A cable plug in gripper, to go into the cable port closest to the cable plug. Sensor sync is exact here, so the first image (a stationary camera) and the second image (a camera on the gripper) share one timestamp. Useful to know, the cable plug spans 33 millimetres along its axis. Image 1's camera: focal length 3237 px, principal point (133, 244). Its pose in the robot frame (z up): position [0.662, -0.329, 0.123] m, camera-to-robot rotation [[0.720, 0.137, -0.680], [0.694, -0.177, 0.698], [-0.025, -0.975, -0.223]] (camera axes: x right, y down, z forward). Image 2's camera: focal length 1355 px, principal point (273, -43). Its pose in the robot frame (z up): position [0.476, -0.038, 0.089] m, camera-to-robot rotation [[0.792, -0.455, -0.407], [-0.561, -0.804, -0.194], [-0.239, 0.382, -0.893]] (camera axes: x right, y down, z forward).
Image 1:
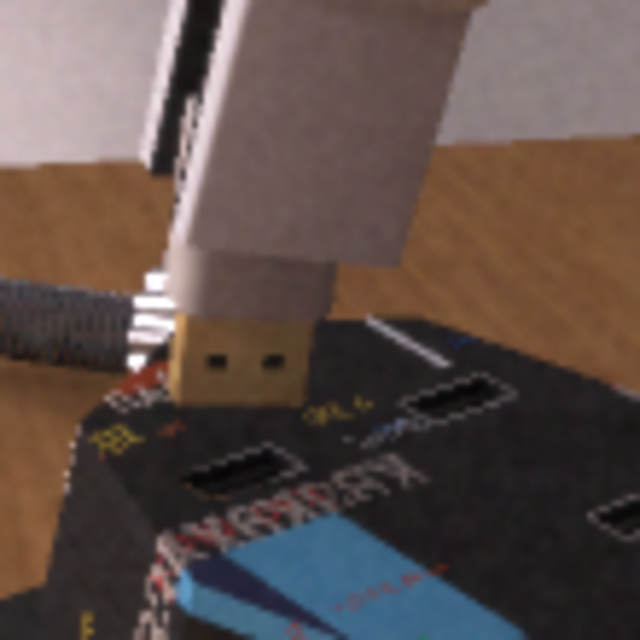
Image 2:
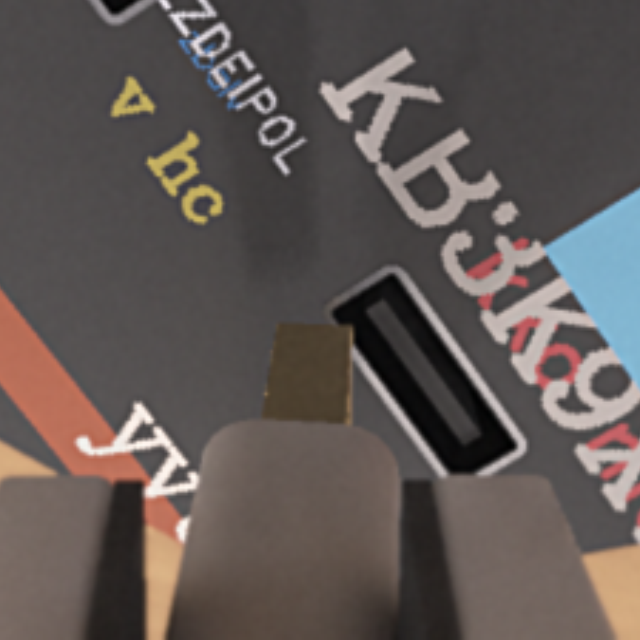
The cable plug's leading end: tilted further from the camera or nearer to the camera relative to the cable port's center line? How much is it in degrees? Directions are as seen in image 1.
4 deg nearer
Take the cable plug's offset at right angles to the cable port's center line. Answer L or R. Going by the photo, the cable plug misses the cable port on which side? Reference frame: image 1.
L
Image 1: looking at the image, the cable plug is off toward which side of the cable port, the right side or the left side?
the left side
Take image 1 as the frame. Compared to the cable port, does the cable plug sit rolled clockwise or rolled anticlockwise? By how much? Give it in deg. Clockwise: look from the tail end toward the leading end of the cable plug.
34 deg clockwise
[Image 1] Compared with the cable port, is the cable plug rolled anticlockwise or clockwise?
Clockwise
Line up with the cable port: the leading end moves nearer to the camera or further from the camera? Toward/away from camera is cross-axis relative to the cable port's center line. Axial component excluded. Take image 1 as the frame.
Nearer
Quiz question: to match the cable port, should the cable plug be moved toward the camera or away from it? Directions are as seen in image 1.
Toward it
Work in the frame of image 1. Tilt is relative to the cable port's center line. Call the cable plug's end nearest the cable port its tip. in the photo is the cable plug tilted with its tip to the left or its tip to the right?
right
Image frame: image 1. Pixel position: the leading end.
(234, 398)
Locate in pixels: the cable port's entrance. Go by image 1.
(240, 472)
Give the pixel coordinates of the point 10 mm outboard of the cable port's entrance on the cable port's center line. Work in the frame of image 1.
(259, 391)
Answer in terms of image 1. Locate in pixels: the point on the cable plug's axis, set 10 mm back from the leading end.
(245, 314)
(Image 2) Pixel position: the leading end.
(313, 427)
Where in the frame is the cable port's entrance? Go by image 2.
(425, 379)
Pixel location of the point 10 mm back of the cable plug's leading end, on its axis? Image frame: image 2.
(301, 546)
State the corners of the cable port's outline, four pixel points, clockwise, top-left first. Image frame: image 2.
(327, 310), (394, 269), (520, 447), (456, 485)
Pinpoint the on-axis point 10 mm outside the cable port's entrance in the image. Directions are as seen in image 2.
(446, 475)
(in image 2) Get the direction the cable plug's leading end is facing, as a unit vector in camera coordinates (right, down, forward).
[0.09, -0.29, 0.95]
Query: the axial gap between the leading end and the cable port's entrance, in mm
5
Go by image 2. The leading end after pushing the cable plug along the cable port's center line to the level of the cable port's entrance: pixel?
(310, 382)
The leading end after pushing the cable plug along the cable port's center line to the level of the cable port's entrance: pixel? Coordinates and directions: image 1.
(225, 438)
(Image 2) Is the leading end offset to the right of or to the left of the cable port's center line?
Left
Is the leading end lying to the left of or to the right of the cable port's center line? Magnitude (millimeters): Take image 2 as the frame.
7 mm left
